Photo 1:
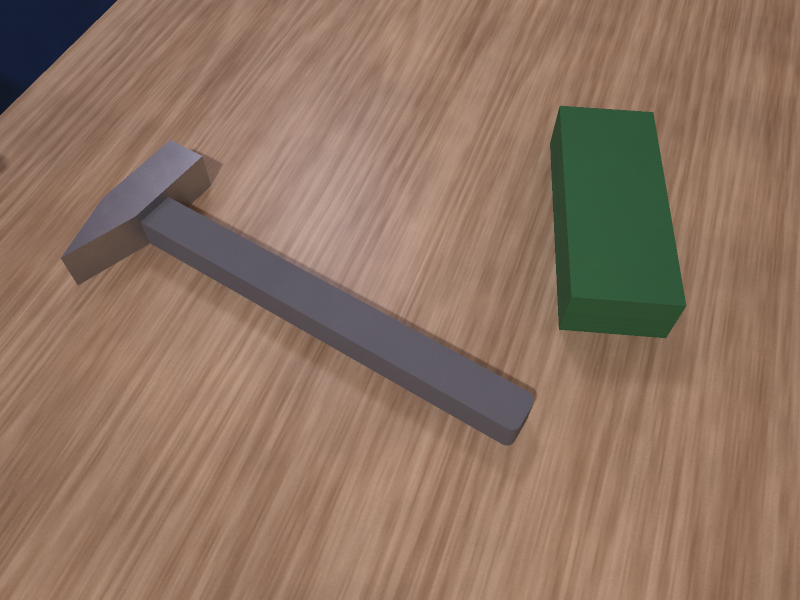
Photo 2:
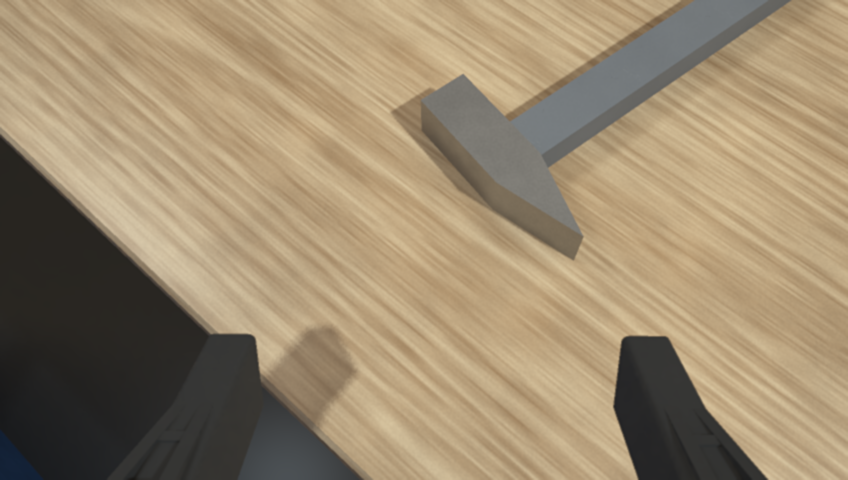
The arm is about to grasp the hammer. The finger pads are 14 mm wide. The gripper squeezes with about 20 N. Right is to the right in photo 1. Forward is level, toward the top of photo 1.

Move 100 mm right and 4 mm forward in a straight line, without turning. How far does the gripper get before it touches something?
All the way
